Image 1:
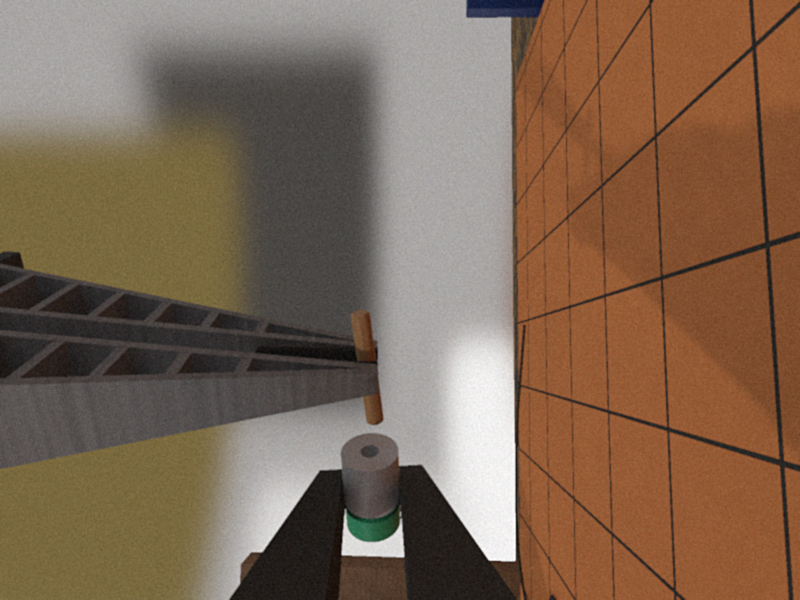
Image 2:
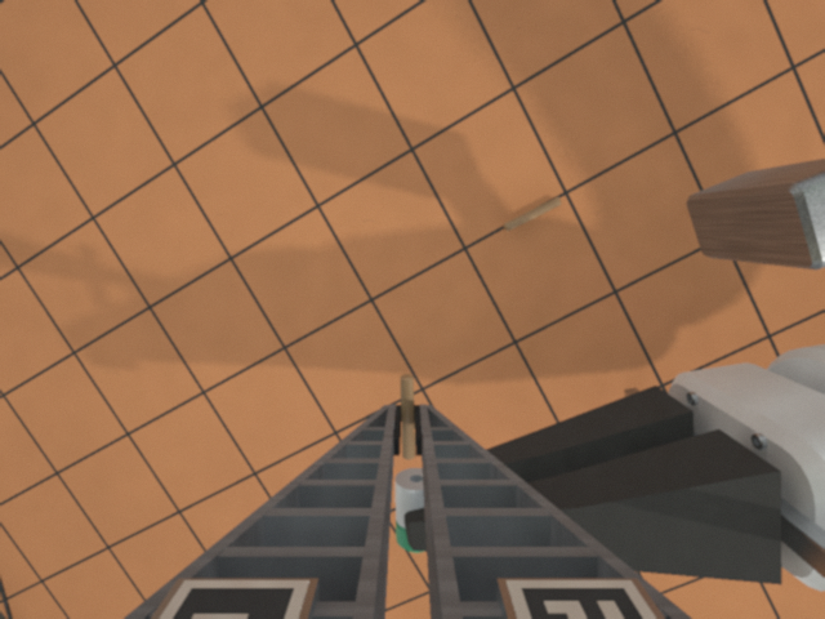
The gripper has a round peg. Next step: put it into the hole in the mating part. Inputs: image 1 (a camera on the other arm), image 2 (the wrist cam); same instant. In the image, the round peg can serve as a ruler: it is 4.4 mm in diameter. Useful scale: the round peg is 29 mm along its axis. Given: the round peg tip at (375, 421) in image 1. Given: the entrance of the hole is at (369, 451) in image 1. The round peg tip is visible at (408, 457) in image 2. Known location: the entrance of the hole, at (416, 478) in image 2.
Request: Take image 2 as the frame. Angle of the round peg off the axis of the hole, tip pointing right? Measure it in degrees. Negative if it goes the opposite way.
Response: 1

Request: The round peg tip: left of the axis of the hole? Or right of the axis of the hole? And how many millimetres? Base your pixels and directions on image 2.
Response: 3 mm left

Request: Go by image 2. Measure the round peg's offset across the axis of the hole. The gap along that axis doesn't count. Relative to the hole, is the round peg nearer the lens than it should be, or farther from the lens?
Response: Farther

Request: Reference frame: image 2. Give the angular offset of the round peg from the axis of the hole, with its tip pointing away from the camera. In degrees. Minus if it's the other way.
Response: 4

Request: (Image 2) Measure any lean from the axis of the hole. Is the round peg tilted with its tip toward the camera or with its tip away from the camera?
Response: It's tilted 4° with its tip away from the camera.
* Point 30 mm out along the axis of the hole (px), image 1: (363, 342)
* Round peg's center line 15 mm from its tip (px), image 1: (367, 368)
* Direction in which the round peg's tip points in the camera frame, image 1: [0.10, 0.92, 0.37]
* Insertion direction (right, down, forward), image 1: [0.02, 0.92, 0.38]
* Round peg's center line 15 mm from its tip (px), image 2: (407, 416)
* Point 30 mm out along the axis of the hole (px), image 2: (415, 393)
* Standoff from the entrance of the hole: 7 mm
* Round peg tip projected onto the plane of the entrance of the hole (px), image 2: (408, 476)
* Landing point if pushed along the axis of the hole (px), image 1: (376, 444)
